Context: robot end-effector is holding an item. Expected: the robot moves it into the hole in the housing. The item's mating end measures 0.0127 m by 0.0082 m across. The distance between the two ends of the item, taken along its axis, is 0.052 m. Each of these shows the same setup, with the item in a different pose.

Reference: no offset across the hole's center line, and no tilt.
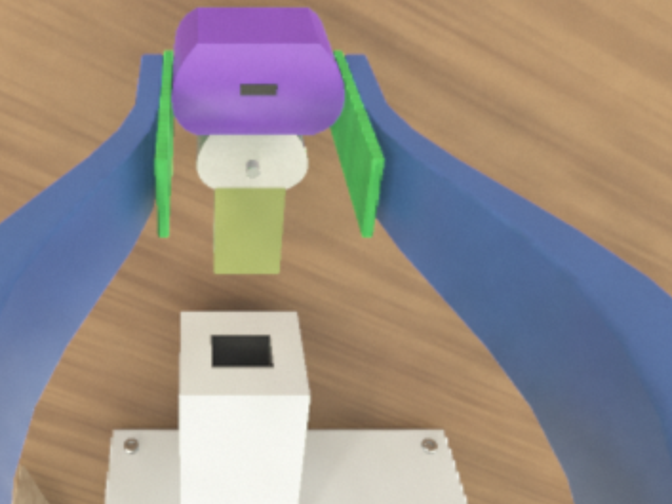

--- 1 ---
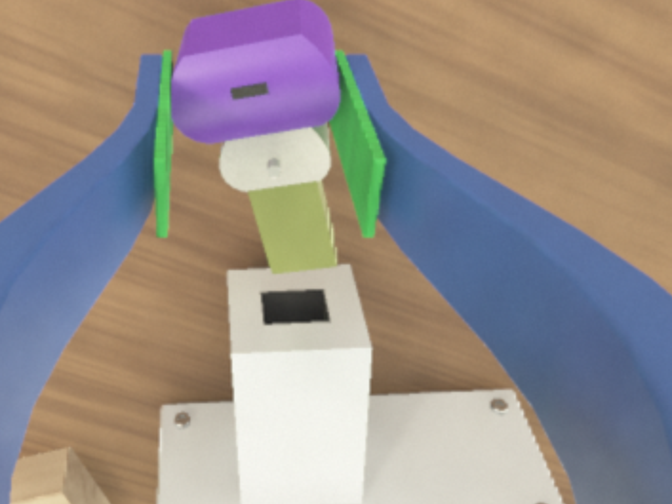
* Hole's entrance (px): (294,306)
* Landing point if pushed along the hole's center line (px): (304,297)

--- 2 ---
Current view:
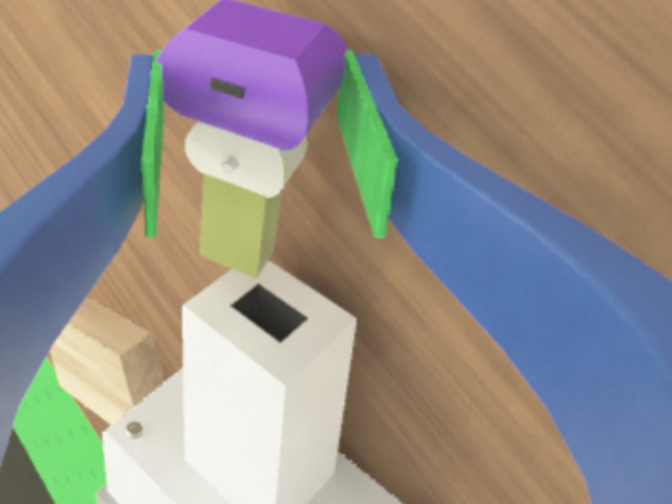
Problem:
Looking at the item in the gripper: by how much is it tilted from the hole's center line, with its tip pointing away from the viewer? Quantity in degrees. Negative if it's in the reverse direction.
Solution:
+2.1
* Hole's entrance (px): (268,311)
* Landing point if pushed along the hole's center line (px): (235,287)
